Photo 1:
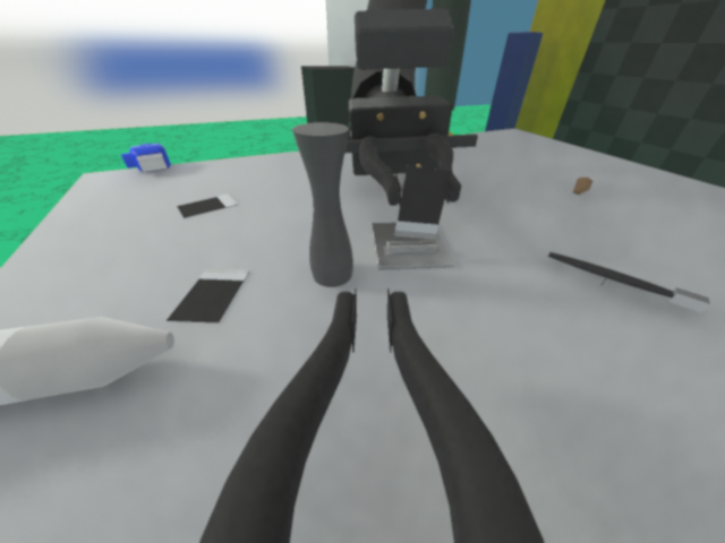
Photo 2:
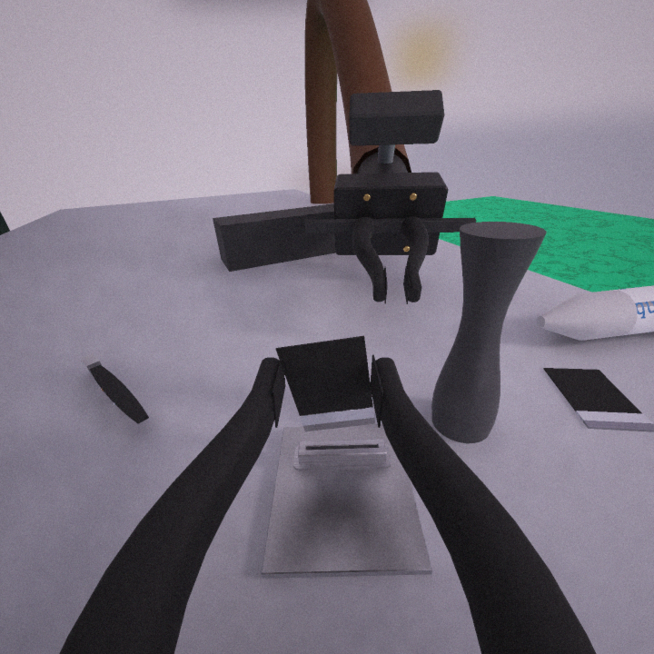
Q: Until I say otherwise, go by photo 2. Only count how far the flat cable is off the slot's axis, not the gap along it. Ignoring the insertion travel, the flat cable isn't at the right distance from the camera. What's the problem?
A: It's too far from the camera.
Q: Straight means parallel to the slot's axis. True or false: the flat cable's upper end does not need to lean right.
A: false
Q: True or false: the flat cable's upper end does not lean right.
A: true
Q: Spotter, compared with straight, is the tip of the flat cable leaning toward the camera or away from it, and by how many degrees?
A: Away from the camera, 10°
